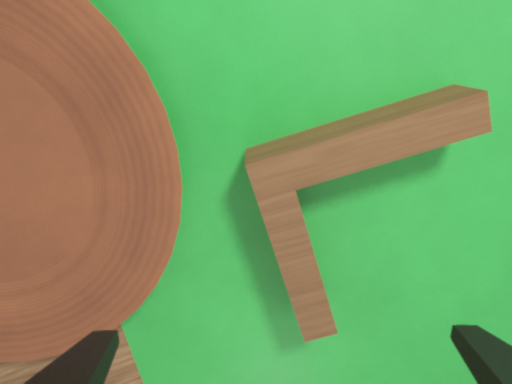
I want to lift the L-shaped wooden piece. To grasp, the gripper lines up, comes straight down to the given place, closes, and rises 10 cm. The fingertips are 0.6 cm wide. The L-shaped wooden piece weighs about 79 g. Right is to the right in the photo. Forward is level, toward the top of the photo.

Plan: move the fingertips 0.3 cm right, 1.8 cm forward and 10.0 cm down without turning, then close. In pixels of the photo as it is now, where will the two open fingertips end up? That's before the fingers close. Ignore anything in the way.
(178, 176) and (372, 174)

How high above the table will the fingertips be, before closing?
1.8 cm

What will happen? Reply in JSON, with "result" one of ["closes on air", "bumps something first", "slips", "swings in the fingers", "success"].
{"result": "success"}

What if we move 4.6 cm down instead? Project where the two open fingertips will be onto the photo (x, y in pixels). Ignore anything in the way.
(152, 259) and (399, 256)

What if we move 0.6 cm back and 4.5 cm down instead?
(152, 273) and (396, 270)

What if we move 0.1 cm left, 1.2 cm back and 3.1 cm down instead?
(145, 306) and (407, 303)

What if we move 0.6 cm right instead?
(140, 335) and (472, 330)

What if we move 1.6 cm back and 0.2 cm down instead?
(126, 374) and (440, 368)
